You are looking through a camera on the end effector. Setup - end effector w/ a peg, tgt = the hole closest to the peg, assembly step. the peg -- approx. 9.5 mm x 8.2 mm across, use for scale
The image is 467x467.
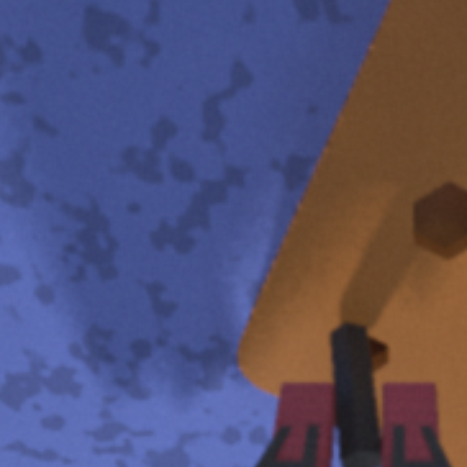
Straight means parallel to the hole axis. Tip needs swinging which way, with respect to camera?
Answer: Away from the camera.
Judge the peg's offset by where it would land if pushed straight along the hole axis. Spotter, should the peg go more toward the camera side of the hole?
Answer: No
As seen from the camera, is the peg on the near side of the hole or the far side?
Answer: near
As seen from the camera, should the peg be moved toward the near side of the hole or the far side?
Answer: far
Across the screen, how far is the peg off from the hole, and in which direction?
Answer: 5.0 mm to the left
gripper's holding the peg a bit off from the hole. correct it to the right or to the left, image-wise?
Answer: to the right
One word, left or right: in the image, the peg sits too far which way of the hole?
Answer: left
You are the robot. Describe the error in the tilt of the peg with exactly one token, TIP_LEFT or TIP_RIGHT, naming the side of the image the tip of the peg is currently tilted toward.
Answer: TIP_LEFT
